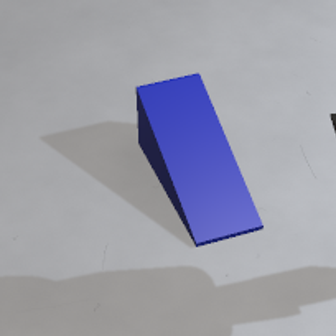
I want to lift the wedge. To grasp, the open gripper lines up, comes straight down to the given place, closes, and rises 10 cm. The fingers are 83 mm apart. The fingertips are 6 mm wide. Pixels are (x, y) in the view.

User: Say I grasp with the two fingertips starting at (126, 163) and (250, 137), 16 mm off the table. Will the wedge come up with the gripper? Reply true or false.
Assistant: true
